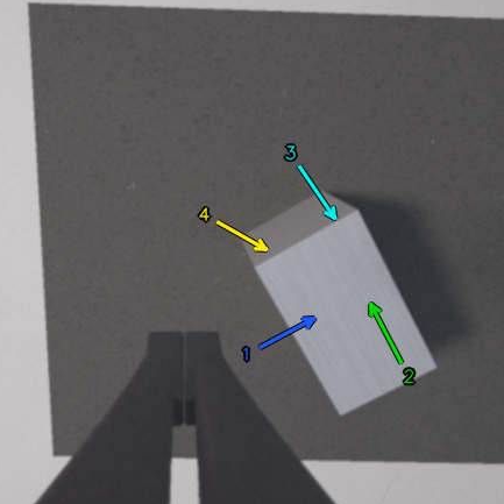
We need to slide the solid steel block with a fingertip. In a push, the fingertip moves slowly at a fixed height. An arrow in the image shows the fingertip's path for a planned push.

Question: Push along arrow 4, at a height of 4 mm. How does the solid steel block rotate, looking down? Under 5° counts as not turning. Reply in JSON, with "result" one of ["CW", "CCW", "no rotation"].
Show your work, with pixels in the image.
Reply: The push goes from (217, 222) to (265, 249).
In the image, it goes mostly right.
The center of mass is at (330, 297). Projected to the push's height, it's at (317, 281).
The push's line passes through the center of mass.
Pushing right, through the center of mass, slides it with almost no turn.
Answer: {"result": "no rotation"}
